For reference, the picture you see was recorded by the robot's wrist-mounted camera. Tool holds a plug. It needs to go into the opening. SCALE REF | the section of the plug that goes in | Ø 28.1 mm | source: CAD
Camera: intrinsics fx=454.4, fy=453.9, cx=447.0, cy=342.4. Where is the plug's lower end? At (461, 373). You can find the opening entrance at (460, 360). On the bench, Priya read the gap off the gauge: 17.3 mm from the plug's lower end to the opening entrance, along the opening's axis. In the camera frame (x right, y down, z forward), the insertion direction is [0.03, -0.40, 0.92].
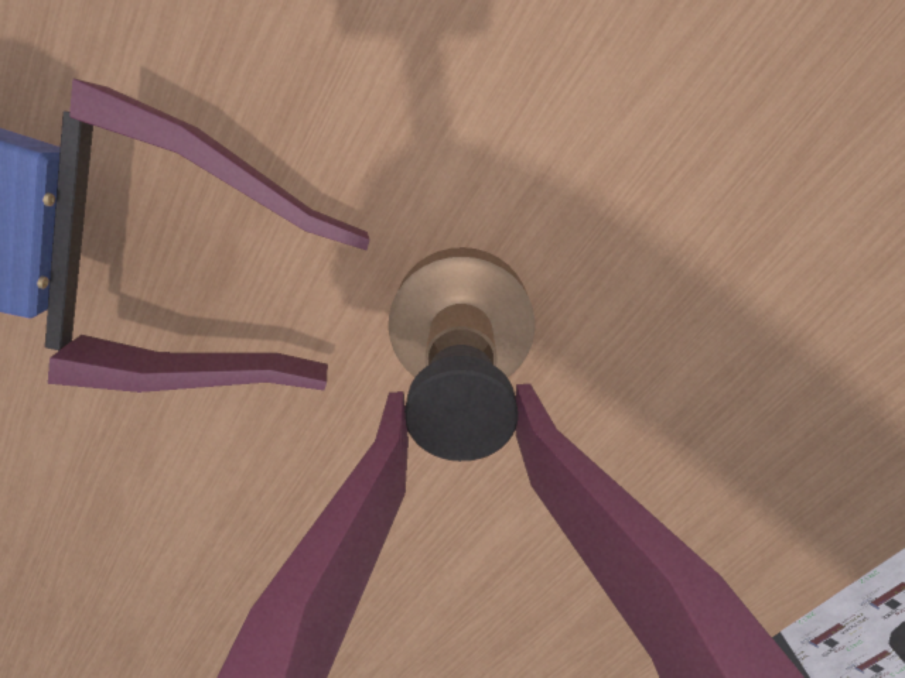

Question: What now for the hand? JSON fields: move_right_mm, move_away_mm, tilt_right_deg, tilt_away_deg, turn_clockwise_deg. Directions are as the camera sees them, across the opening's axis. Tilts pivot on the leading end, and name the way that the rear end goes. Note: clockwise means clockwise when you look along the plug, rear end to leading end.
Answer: {"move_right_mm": -0.2, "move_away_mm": 2.3, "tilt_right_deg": 0, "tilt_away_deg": -5, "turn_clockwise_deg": 0}

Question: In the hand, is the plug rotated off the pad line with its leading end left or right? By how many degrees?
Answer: 4° right
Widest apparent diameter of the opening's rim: 66 px
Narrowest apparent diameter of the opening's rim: 59 px
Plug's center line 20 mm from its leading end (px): (461, 402)
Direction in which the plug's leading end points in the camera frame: [0.03, -0.47, 0.88]
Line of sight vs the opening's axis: 26°
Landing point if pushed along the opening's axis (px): (461, 355)
